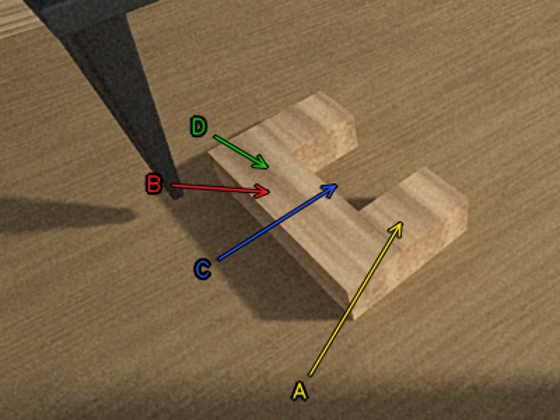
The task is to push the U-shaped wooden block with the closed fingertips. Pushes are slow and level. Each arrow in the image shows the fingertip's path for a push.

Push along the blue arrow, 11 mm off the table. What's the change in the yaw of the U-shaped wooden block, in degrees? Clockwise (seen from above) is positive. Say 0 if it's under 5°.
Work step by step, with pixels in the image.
The push goes from (218, 259) to (334, 186).
In the image, it goes mostly right.
The center of mass is at (325, 196). Projected to the push's height, it's at (324, 192).
The push's line passes through the center of mass.
Pushing right, through the center of mass, slides it with almost no turn.
Answer: 0
